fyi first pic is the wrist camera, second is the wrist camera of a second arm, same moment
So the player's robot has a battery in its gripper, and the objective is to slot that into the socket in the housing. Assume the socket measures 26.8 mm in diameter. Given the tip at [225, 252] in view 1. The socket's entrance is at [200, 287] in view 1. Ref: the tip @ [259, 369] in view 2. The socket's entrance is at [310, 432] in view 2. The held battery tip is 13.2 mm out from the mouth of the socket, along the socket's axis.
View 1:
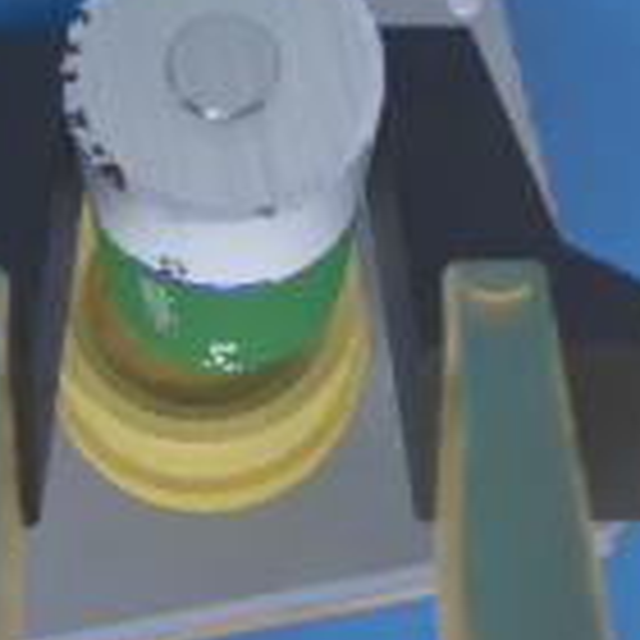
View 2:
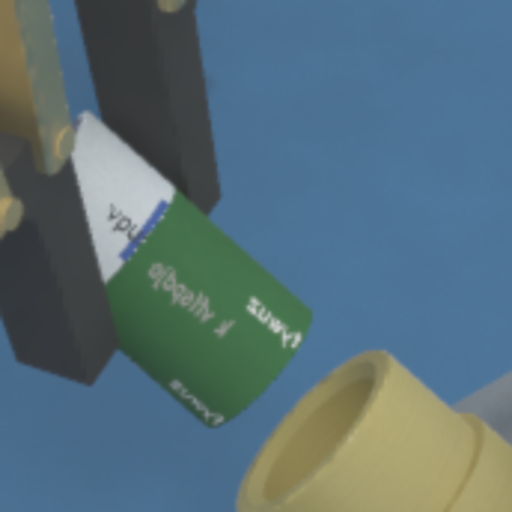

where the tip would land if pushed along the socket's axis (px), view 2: [317, 420]
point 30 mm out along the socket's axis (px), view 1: [195, 203]

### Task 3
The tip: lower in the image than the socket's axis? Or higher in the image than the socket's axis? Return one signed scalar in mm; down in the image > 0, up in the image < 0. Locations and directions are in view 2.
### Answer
-2.3

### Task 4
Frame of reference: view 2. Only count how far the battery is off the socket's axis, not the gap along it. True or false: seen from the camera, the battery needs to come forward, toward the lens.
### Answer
True
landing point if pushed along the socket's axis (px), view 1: [226, 286]
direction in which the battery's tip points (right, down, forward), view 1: [0.00, 0.32, 0.95]
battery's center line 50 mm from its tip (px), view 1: [223, 69]
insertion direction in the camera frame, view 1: [0.01, 0.31, 0.95]
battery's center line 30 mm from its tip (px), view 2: [125, 250]
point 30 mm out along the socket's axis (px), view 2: [177, 315]
